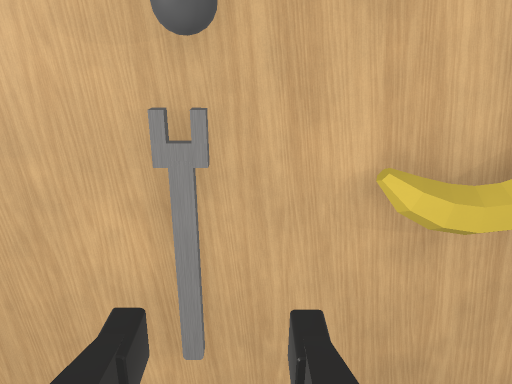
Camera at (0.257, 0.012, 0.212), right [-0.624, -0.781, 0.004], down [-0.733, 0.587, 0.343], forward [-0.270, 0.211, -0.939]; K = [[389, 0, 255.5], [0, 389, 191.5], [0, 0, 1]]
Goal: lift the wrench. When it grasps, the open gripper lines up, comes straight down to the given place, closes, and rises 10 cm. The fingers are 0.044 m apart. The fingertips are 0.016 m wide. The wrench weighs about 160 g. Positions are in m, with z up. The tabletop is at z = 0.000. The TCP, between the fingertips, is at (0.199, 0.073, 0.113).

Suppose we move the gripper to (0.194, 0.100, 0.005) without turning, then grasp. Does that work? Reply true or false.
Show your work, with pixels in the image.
Open fingertips: (168, 236) and (243, 237)
Their height above the table: 0.005 m
Way in: clear.
The fingers overlap it by 0.004 m from their tips.
Width at the pads: 0.013 m
Once gripped, the pads press on it head-on.
Weight: about 160 g
Center of mass: (186, 235), 0.001 m horizontally from the middle of where it's gripped
The pads can hold that.
Answer: true

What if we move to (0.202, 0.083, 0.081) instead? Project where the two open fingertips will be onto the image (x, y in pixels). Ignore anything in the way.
(146, 285) and (257, 287)

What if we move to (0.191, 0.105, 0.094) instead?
(117, 354) and (232, 356)

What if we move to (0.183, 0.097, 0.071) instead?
(159, 318) and (259, 319)
